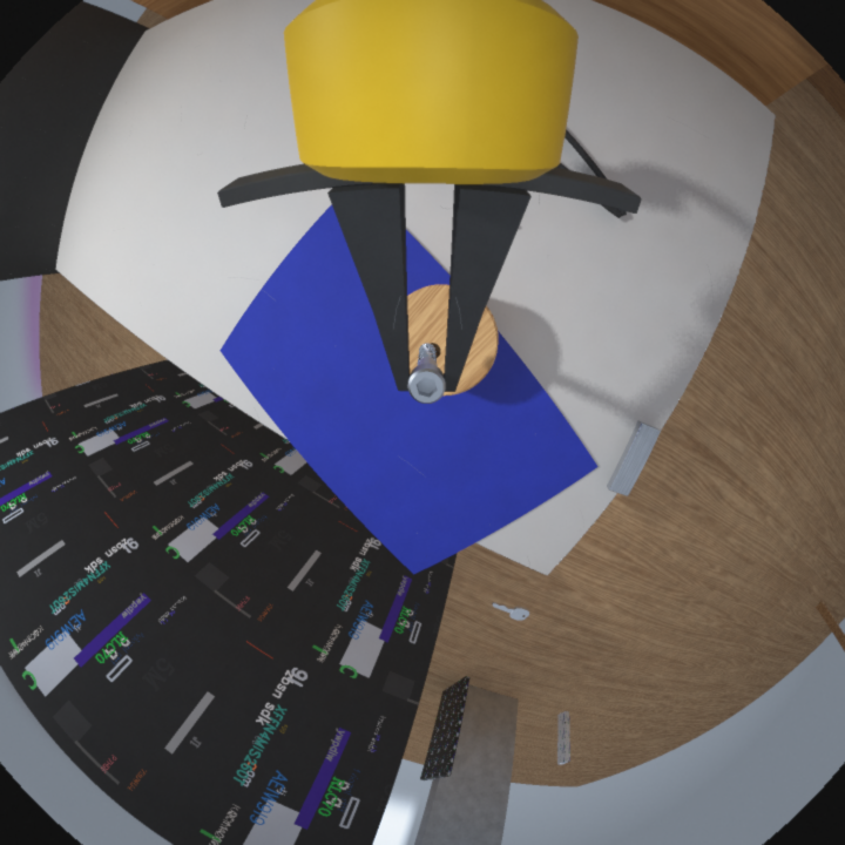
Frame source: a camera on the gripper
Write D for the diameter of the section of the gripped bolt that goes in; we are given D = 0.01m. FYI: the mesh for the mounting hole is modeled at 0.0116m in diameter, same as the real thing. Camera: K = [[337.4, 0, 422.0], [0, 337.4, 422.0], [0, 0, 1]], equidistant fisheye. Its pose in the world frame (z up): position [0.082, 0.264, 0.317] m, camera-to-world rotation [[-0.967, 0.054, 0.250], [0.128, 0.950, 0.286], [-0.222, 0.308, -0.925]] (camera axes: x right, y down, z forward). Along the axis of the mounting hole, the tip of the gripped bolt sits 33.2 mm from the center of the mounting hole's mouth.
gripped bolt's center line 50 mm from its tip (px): [426, 375]
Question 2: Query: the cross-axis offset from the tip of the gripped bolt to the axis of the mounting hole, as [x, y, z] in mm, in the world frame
[3.8, 3.4, 0.0]
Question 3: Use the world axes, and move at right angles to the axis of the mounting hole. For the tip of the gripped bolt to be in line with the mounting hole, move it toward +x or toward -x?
+x
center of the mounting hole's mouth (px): [432, 351]
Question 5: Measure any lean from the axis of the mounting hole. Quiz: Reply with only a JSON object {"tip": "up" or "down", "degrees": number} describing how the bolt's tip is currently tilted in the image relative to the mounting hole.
{"tip": "up", "degrees": 6.9}
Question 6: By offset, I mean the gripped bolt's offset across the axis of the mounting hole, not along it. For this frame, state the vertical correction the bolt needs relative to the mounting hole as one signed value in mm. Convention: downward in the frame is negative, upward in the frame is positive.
-3.8 mm
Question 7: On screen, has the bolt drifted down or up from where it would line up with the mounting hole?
Up
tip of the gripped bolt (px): [427, 350]
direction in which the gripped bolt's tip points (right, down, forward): [0.02, -0.43, 0.90]
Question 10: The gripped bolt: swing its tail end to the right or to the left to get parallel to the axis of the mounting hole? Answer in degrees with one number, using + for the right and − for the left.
-11.8
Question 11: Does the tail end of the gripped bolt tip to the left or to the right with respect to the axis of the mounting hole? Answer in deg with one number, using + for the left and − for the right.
-11.8
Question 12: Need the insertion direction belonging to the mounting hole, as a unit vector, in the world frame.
[0.00, 0.00, -1.00]
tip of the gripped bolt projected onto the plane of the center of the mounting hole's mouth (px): [437, 345]
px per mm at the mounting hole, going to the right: 1.4
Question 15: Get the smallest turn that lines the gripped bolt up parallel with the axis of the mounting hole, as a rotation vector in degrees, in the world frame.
[8, 11, 0]
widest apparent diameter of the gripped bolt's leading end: 16 px
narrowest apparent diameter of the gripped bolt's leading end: 16 px
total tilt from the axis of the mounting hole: 13.7 degrees
